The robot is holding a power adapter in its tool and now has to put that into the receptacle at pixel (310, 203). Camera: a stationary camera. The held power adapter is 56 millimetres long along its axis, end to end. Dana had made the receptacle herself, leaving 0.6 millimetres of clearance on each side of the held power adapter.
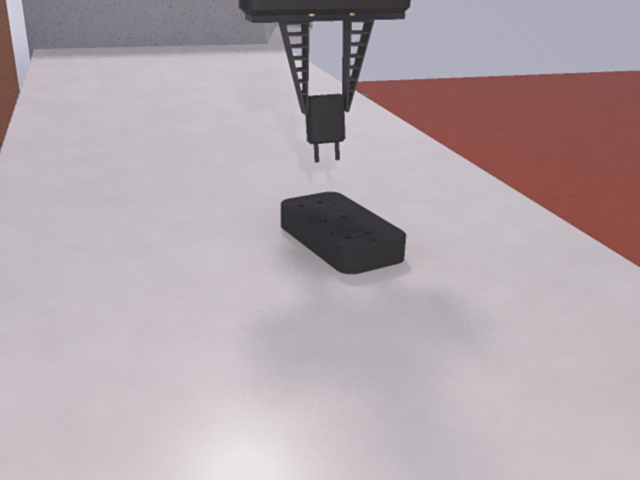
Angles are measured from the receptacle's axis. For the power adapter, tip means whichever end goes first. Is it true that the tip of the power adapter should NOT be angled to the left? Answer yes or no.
no
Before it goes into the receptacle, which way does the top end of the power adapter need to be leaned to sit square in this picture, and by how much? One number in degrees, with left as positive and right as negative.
-4°
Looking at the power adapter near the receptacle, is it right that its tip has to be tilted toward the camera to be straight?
No
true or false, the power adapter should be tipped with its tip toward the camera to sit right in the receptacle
false
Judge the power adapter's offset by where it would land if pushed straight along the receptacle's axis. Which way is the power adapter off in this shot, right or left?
It's off to the right.
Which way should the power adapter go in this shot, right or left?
It should go left.
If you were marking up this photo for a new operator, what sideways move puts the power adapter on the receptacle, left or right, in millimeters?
Left, 14 mm
